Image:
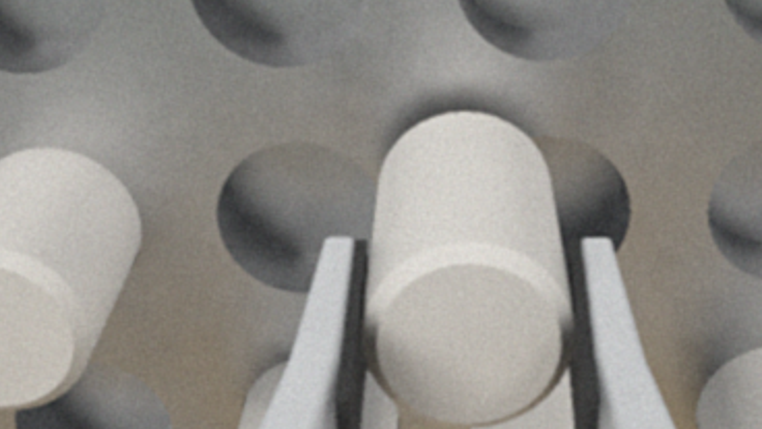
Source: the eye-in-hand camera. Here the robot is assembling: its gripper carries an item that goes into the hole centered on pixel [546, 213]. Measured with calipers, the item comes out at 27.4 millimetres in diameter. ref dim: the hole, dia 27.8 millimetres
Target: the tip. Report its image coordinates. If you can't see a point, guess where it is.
x=464, y=188
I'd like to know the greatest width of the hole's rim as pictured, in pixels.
169 px
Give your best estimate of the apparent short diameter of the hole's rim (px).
150 px
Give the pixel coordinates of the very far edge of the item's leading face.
x=468, y=254
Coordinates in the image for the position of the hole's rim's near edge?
x=544, y=136
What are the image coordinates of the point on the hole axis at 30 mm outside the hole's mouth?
x=556, y=305
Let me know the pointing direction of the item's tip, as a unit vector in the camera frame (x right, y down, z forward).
[-0.03, -0.43, 0.90]
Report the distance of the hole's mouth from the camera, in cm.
23.0 cm
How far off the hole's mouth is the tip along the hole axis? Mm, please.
4.0 mm
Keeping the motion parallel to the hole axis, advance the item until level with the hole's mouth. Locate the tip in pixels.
x=464, y=178
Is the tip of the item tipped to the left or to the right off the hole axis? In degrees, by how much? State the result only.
Left, 1 degree
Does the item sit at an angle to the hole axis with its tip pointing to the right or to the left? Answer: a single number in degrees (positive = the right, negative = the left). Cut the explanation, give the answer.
-1
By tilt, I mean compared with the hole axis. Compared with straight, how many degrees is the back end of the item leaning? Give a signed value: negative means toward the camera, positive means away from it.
-2°
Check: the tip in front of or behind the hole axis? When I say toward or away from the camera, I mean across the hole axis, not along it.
In front
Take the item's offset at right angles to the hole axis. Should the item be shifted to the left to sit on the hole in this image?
No
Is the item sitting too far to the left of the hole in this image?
Yes
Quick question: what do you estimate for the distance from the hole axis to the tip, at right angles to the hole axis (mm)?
14.9 mm
